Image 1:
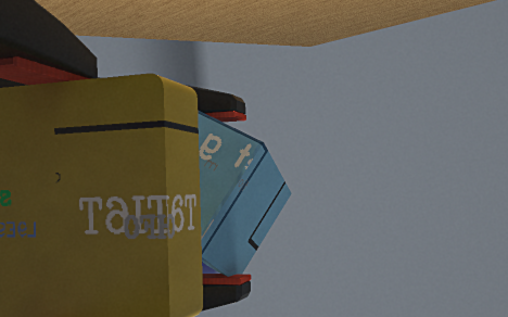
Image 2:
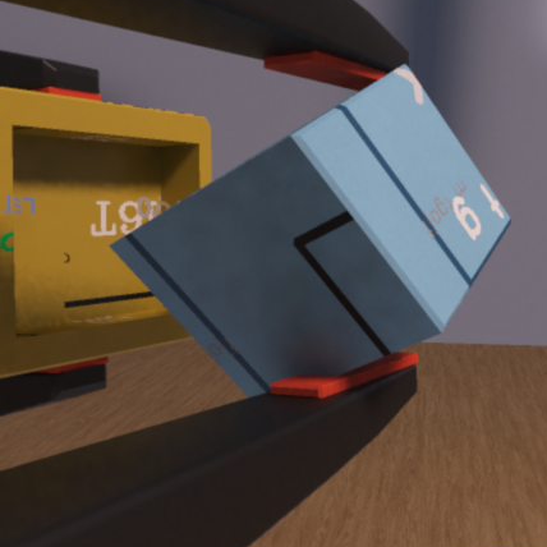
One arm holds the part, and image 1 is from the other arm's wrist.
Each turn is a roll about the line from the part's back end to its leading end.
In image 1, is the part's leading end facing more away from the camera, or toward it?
Toward
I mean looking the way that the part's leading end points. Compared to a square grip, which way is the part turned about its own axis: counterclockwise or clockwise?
Counterclockwise
